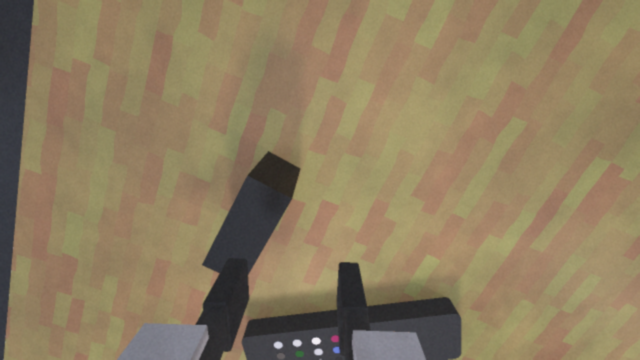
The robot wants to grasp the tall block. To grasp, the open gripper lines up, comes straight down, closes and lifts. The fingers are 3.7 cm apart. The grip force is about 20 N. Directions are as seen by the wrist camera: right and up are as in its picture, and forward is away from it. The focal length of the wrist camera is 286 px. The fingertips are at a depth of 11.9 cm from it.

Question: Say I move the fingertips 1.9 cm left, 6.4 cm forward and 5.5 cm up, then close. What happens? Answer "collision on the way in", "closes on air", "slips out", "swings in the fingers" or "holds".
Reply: slips out

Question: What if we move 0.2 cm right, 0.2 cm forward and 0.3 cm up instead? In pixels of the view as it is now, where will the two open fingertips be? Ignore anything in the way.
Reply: (253, 270) and (341, 273)

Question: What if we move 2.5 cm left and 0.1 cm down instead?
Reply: (189, 281) and (278, 285)
